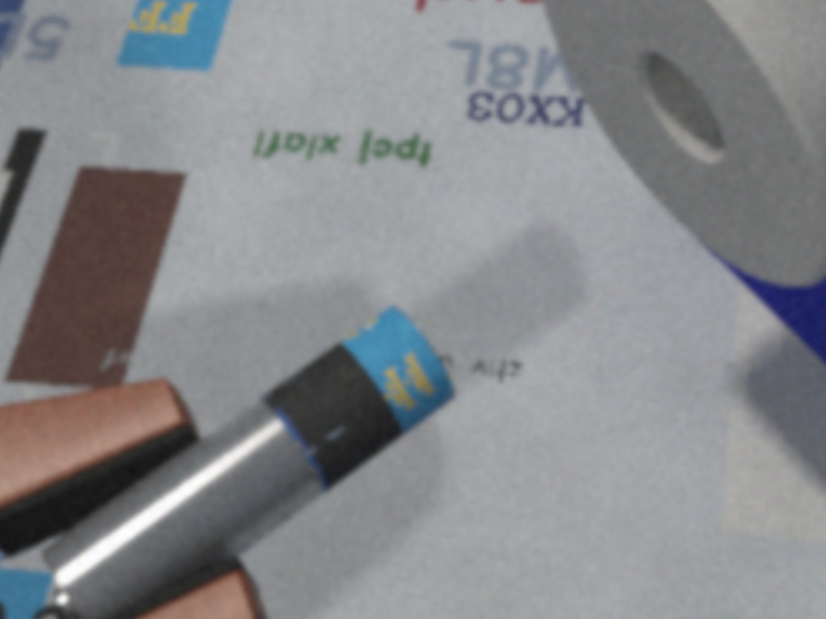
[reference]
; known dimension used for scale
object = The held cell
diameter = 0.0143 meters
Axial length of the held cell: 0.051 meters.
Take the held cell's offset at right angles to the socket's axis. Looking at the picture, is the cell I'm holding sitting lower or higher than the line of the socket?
lower

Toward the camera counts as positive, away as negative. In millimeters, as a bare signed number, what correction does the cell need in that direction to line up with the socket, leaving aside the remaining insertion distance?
14.8
